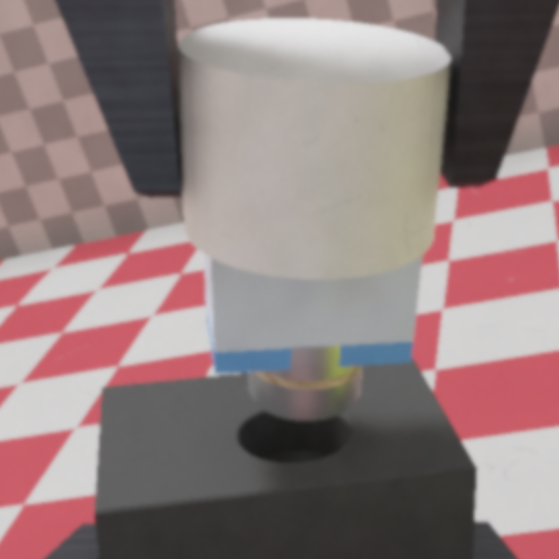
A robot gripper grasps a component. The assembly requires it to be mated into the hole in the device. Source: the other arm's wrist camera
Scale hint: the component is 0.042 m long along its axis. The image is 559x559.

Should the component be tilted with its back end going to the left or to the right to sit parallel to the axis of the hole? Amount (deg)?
3.0° left
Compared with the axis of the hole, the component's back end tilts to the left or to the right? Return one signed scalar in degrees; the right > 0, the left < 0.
3.0
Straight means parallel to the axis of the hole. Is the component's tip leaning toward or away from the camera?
It's leaning away from the camera.
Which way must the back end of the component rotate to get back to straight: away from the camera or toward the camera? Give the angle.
Away from the camera, 4.1°
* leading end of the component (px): (305, 391)
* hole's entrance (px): (294, 432)
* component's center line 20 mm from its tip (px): (309, 243)
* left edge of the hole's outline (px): (238, 434)
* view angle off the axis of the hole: 59.7°
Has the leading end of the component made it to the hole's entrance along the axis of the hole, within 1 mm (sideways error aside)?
no
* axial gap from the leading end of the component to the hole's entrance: 6.3 mm
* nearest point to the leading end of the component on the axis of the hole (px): (292, 388)
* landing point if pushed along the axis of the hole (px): (306, 435)
